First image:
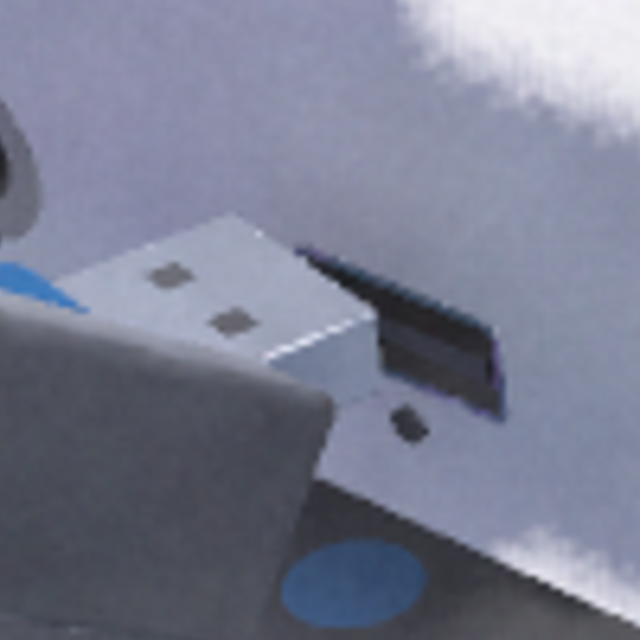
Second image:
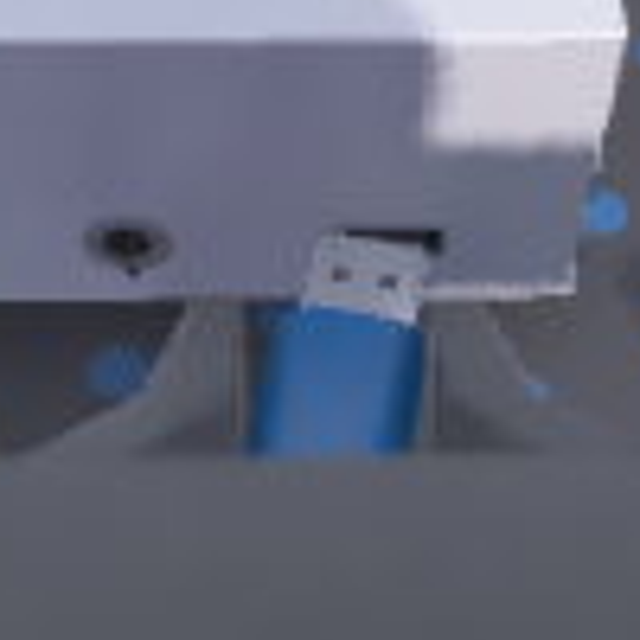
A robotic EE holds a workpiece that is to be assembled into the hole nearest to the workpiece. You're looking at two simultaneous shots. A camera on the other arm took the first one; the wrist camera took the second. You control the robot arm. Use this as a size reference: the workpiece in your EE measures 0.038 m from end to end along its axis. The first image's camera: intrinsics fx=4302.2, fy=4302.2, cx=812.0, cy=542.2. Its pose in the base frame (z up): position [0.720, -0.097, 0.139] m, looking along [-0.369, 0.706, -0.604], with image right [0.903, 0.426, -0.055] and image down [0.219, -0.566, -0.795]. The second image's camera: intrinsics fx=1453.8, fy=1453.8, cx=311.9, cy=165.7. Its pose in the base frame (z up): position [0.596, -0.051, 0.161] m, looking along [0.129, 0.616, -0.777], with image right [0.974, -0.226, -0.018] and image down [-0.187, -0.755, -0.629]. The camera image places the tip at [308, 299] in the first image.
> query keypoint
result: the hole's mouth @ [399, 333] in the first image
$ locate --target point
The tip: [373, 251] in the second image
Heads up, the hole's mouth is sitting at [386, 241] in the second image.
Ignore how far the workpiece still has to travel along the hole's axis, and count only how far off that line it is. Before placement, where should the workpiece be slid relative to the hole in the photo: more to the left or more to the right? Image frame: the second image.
It should be slid more to the right.
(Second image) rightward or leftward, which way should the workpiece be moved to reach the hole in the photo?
rightward
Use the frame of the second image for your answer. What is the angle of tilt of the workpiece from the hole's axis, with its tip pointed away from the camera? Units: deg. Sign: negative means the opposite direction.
4.3
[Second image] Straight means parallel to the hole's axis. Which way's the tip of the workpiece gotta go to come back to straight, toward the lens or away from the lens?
Toward
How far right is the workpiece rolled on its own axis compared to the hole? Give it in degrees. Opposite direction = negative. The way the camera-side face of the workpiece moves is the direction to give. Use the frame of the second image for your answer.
0.0
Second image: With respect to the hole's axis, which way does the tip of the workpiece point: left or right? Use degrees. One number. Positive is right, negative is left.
11.8
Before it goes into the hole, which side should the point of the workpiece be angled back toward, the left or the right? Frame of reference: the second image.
It should be angled back toward the left.
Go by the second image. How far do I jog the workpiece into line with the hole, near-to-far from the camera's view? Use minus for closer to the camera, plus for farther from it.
+3.5 mm
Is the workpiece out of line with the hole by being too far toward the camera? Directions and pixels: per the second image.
Yes
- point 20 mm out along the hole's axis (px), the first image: [96, 544]
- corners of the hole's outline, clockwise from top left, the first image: [299, 250], [491, 332], [501, 417], [312, 334]
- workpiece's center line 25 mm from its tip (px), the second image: [328, 439]
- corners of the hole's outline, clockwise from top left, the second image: [333, 229], [440, 228], [438, 253], [333, 254]
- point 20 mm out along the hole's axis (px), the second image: [392, 392]
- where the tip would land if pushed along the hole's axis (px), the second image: [372, 224]
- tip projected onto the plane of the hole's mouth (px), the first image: [365, 261]
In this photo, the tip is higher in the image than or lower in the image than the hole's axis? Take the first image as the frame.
higher
